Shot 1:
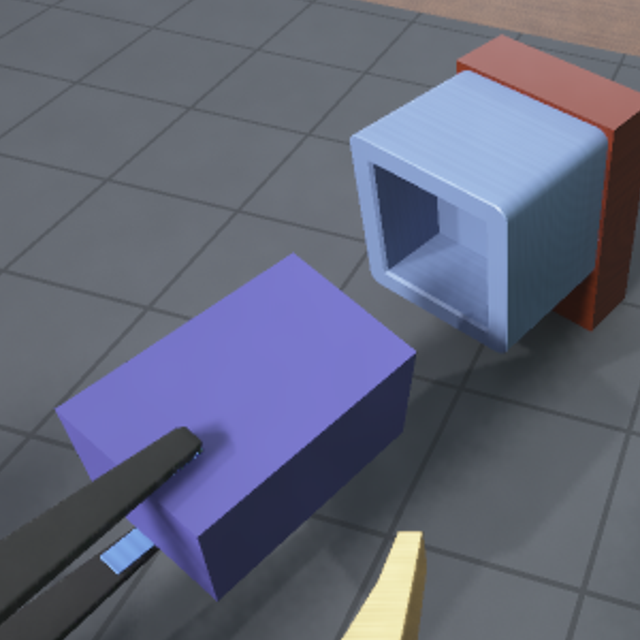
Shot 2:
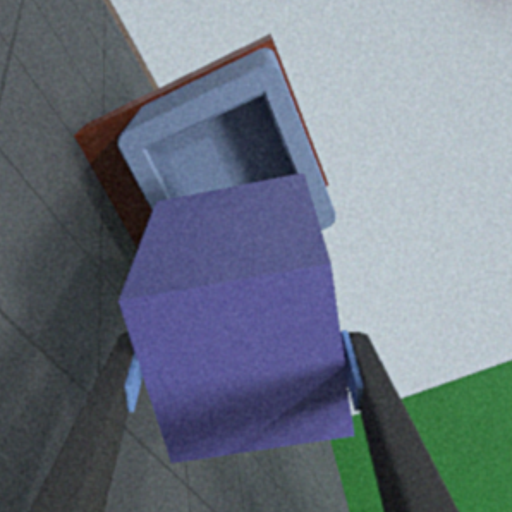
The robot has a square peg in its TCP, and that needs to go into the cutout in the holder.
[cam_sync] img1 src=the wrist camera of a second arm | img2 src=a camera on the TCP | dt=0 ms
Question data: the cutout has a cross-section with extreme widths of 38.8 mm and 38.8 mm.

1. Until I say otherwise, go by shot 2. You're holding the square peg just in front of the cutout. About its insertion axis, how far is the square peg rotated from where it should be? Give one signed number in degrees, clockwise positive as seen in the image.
+13.2°
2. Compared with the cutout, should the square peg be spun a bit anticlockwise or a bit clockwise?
anticlockwise
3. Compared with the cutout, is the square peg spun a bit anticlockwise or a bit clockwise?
clockwise
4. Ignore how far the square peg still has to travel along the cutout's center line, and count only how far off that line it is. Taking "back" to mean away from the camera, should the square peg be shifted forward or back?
forward
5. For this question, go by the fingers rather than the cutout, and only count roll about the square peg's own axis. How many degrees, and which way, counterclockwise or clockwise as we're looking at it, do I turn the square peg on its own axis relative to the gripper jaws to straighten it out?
10.9 degrees clockwise
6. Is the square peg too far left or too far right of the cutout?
right
